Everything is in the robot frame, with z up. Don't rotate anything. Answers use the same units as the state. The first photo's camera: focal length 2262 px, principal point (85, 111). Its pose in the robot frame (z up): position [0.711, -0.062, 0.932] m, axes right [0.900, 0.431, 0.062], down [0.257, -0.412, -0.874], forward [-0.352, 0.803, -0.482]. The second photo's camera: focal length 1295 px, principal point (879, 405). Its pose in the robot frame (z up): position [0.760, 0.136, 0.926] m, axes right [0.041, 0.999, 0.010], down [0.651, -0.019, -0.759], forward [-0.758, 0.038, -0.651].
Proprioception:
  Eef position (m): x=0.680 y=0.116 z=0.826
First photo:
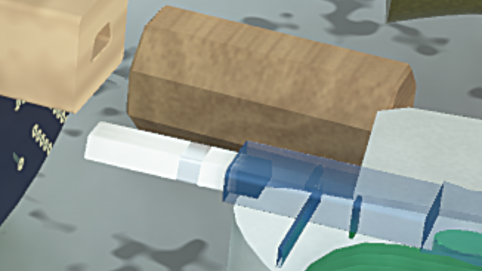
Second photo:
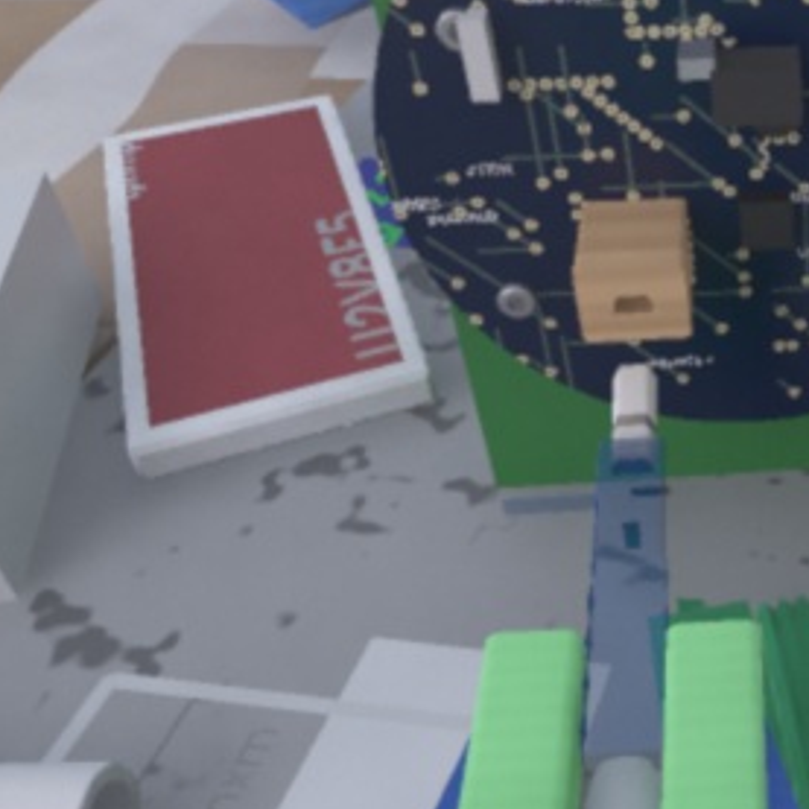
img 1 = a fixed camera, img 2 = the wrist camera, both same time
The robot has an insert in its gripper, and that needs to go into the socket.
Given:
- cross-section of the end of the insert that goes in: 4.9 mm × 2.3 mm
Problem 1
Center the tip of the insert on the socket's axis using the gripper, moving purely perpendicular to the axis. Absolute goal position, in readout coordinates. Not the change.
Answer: x=0.680 y=0.117 z=0.836
